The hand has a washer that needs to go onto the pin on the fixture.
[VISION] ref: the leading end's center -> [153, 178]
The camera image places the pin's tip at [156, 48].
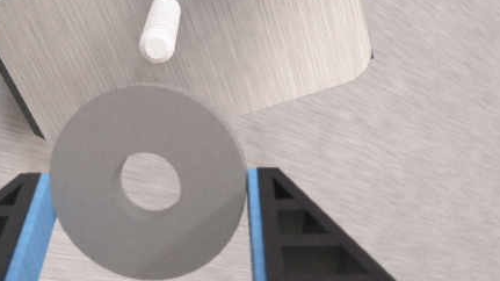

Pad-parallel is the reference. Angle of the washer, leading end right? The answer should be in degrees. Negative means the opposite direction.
5

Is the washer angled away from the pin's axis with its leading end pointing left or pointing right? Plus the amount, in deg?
right, 10°

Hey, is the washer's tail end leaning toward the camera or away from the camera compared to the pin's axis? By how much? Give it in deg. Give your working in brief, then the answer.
Leading end at [153, 178]
10 mm back along its center line: [141, 192]
If it were straight, that would be at [148, 210]
The difference has a component of 14.1 px toward the camera
At about 5.16 px/mm, that's 14.1 / 5.16 = 2.7 mm
Its tail end leans asin(2.7 / 10) = 16° that way, so its leading end points away from the camera
Final answer: toward, 16°

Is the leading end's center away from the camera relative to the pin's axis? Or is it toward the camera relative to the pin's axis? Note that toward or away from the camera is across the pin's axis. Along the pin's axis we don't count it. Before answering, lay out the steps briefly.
Leading end at [153, 178], pin at [156, 48]
Gap along the axis ≈ 77.6 mm
Pushed straight on, it lands at [176, 38]
Its miss has a component of 14.7 px toward the camera
Scale that way ≈ 3.41 px/mm
Offset = 14.7 / 3.41 = 4.3 mm
Final answer: toward

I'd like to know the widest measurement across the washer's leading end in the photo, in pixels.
190 px

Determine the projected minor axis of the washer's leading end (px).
179 px

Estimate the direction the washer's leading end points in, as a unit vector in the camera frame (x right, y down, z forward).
[0.11, -0.26, 0.96]

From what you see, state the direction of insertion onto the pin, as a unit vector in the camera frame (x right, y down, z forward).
[0.01, -0.55, 0.83]

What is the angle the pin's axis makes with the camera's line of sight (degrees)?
20°

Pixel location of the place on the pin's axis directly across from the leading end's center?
[120, 192]
